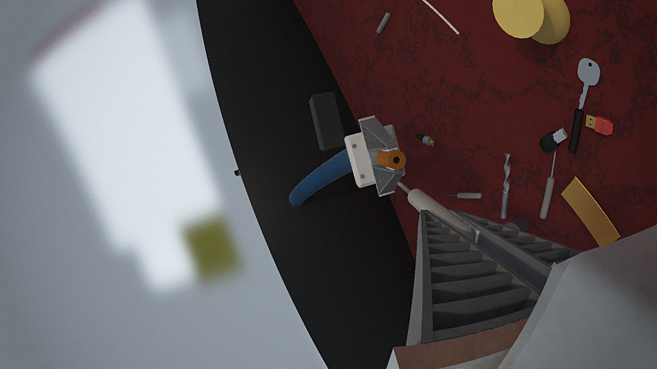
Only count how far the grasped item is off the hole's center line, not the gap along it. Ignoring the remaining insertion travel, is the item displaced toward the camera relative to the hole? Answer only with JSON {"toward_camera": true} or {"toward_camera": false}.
{"toward_camera": false}
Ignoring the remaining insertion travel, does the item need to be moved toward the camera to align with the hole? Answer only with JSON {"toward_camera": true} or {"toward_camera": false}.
{"toward_camera": true}
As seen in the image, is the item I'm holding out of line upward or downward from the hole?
downward
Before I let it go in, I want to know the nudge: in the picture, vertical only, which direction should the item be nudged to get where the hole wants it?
Up
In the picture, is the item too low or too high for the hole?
It's too low in the picture.
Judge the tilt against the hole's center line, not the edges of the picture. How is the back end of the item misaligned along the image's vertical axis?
Tilted down
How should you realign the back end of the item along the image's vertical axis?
Tilt it up
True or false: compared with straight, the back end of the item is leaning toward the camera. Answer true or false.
false
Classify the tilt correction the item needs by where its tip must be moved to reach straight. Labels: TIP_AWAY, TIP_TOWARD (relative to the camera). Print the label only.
TIP_AWAY
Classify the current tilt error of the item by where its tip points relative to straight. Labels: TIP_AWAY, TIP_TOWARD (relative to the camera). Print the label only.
TIP_TOWARD
